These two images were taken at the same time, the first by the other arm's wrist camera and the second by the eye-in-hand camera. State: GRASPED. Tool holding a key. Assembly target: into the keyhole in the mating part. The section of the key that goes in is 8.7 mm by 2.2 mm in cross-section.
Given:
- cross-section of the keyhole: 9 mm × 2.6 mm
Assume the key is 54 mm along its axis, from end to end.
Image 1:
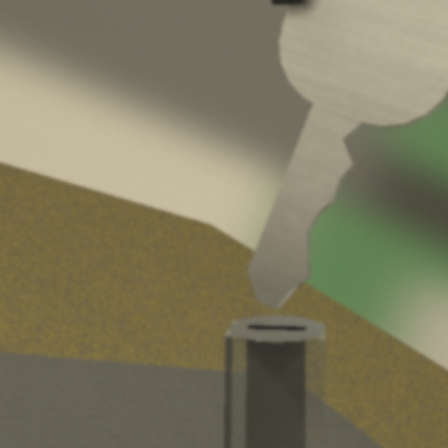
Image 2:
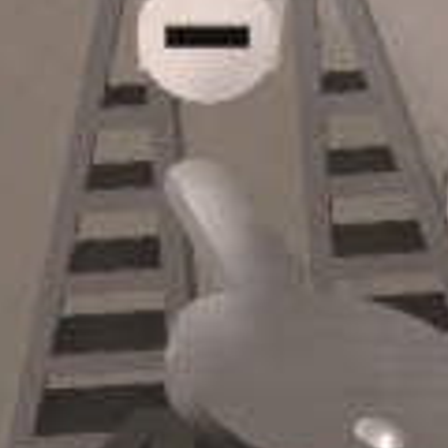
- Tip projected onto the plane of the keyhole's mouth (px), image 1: (268, 351)
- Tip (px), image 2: (198, 170)
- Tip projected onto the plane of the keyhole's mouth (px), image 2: (204, 141)
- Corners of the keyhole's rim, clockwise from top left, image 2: (164, 24), (249, 24), (249, 47), (164, 47)
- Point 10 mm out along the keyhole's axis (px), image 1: (277, 261)
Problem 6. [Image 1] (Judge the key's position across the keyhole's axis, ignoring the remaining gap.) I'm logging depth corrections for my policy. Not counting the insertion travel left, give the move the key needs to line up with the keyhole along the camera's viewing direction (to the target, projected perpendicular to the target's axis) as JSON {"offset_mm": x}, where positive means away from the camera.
{"offset_mm": 11.7}
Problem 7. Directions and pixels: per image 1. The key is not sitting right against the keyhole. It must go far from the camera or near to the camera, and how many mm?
Far from the camera, by 11.7 mm.
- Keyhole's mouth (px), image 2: (206, 36)
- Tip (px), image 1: (268, 304)
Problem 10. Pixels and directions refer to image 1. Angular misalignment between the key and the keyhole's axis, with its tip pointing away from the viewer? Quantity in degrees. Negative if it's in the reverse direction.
0
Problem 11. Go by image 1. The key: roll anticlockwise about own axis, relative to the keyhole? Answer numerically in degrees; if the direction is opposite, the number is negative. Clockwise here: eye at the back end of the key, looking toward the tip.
-14
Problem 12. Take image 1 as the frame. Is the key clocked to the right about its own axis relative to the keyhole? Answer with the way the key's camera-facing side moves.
No
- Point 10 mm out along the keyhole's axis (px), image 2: (196, 76)
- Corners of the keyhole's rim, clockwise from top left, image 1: (248, 325), (306, 326), (305, 331), (246, 329)
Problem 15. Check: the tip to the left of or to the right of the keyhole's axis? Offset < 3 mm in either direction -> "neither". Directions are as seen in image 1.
neither
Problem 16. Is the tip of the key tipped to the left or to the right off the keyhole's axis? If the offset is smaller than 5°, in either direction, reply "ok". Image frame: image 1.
Left
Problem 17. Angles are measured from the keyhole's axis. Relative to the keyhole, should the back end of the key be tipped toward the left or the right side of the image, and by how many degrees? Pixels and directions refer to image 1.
Toward the left side, 21 degrees
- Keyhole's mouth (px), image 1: (276, 328)
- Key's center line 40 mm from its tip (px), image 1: (372, 37)
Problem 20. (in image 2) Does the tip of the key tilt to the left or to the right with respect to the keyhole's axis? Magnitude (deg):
Left, 20°
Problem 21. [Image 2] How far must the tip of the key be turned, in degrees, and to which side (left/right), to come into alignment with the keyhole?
20 degrees, right
